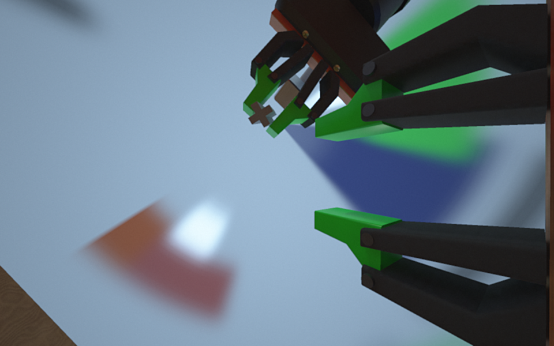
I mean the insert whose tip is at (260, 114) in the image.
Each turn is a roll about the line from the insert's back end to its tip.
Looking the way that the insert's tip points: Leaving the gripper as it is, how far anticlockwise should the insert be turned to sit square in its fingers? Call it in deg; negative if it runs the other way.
-16.7
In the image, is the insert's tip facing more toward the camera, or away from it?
toward
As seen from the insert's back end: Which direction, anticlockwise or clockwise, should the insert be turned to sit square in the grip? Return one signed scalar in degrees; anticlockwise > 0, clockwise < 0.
-16.7
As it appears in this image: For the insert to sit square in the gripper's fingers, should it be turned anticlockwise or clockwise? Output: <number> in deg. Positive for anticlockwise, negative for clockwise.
+16.7
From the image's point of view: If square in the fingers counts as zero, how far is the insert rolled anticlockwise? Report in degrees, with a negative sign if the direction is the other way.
-16.7
